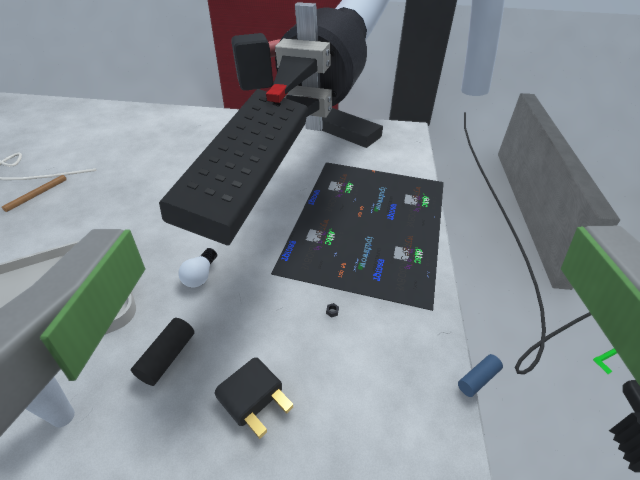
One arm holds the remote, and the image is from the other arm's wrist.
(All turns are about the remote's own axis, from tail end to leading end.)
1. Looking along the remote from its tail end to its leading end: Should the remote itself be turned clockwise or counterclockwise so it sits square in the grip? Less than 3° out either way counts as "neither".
Clockwise
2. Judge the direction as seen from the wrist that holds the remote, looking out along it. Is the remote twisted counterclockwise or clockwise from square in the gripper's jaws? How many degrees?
14° counterclockwise
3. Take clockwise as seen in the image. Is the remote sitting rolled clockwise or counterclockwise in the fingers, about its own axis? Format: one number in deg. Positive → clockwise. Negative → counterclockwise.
14
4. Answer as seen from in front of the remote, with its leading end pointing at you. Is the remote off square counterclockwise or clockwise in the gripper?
Clockwise
